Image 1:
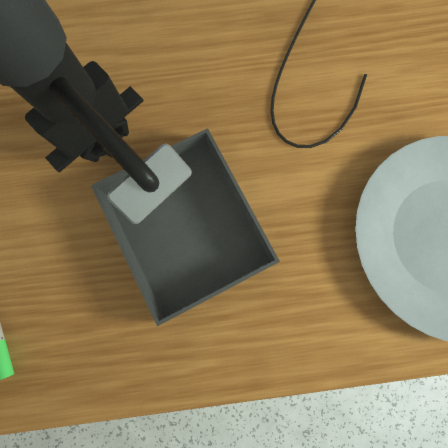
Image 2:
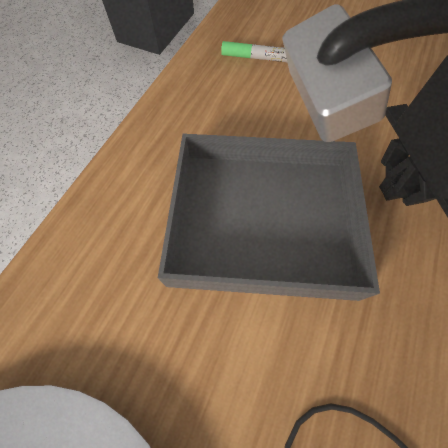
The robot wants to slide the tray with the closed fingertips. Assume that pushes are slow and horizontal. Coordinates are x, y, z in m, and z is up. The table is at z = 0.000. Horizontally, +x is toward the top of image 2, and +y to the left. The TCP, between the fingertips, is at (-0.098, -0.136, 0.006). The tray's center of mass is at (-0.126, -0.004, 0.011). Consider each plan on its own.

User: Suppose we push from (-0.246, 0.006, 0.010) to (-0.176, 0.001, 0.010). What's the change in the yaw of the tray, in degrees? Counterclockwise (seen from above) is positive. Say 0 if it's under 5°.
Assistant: 0

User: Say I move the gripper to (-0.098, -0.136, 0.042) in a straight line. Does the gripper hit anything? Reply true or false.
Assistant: false

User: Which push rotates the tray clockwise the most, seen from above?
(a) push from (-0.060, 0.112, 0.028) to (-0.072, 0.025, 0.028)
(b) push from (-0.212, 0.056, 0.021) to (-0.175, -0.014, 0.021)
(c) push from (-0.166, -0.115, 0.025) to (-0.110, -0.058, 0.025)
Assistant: (a)
